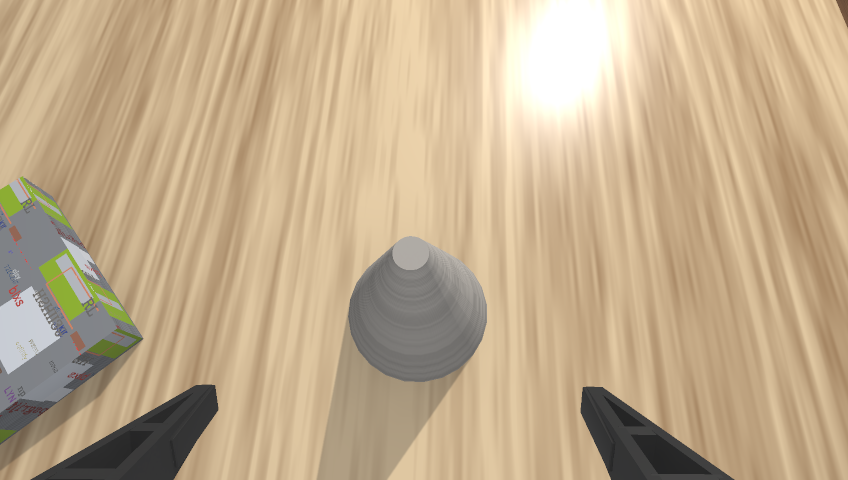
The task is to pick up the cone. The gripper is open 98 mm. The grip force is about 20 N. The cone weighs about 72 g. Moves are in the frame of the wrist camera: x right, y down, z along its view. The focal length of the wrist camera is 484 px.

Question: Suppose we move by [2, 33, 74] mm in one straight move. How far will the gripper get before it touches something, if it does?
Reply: About 71 mm

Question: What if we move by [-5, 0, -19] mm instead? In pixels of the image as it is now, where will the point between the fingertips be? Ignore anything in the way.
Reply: [370, 425]

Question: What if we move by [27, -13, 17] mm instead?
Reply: [489, 336]

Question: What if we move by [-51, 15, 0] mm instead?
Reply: [207, 454]

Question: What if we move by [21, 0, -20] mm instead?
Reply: [486, 426]

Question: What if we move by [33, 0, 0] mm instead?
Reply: [520, 398]

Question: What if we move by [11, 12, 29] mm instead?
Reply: [434, 405]
